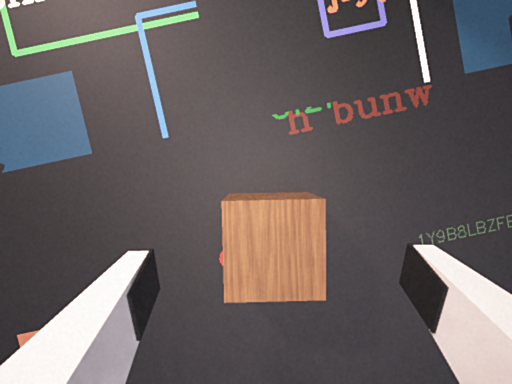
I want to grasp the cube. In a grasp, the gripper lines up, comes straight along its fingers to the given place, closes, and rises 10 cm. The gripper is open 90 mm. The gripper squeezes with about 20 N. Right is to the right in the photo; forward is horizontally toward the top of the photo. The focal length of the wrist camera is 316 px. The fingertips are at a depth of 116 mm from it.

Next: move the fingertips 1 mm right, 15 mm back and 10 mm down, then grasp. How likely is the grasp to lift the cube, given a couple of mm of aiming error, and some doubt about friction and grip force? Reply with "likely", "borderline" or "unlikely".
unlikely

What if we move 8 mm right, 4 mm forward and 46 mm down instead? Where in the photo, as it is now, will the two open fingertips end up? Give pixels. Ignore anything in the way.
(199, 232) and (375, 228)

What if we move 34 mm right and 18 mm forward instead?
(249, 220) and (495, 215)

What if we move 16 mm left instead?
(114, 269) and (360, 263)

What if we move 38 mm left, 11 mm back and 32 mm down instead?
(95, 272) and (289, 267)

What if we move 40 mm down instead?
(181, 243) and (364, 239)

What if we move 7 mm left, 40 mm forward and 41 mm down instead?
(165, 162) and (350, 158)

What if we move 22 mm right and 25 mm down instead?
(222, 251) and (423, 246)
